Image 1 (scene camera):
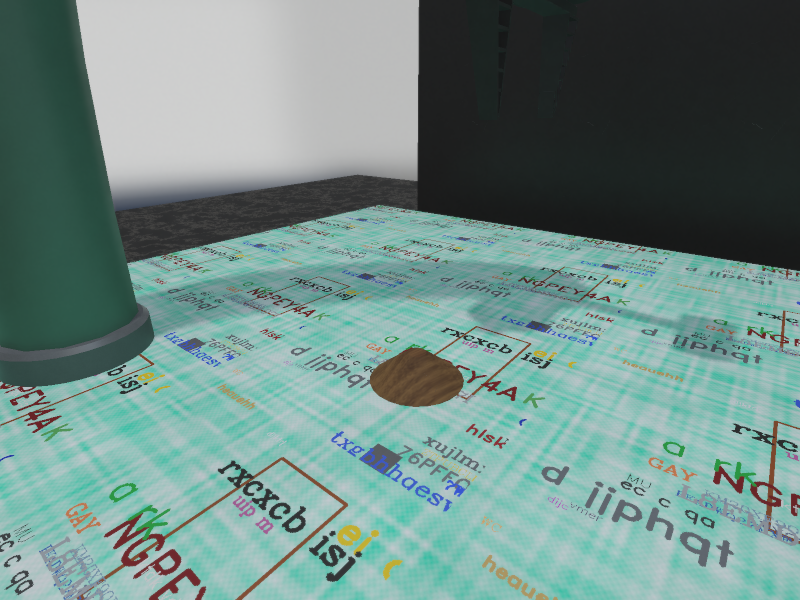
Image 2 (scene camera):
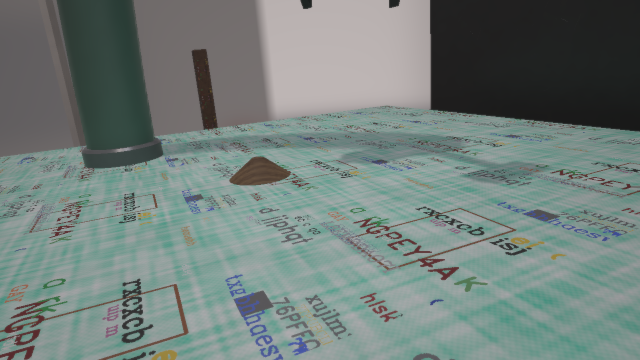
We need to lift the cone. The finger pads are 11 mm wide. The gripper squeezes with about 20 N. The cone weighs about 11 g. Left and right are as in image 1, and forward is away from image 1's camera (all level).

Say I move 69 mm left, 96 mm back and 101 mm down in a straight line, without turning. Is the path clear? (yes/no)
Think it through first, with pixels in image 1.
Path of the gripper's tip: (520, 118) to (417, 327)
Height above the table: 143 mm to 42 mm
Nothing is in the way.
Answer: yes
